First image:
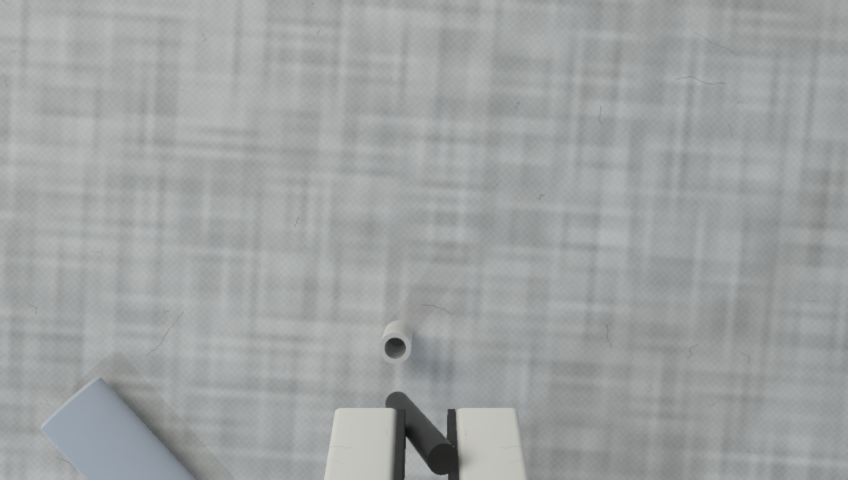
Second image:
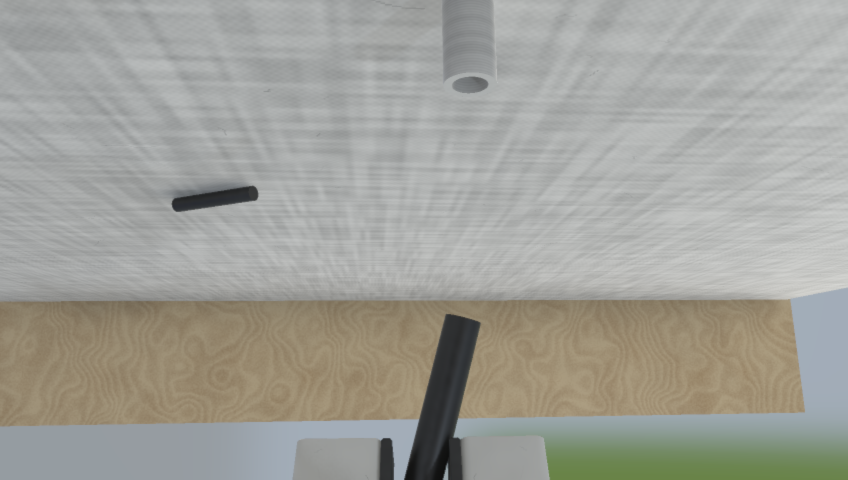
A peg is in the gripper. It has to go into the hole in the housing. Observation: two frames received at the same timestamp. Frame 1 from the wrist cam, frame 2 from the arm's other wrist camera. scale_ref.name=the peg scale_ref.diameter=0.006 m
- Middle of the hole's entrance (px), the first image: (395, 348)
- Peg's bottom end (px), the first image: (397, 403)
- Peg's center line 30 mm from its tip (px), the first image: (429, 443)
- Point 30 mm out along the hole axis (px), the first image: (389, 371)
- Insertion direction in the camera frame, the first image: [0.00, -0.05, 1.00]
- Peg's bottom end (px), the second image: (463, 318)
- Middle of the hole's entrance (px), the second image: (470, 85)
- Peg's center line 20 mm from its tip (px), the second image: (432, 442)
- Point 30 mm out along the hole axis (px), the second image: (474, 244)
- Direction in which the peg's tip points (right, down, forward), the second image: [0.25, -0.95, 0.18]
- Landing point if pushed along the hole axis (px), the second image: (457, 73)
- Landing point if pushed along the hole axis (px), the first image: (403, 362)
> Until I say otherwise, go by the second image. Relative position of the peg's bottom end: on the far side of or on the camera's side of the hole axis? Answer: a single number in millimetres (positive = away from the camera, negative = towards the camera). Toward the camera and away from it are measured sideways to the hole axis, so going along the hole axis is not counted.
-4.7
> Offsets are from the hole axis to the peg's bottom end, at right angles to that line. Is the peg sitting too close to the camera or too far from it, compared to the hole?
Too close
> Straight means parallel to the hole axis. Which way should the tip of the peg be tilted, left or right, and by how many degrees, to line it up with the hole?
Left, 15 degrees
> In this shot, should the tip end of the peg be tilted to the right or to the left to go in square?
It should be tilted to the left.
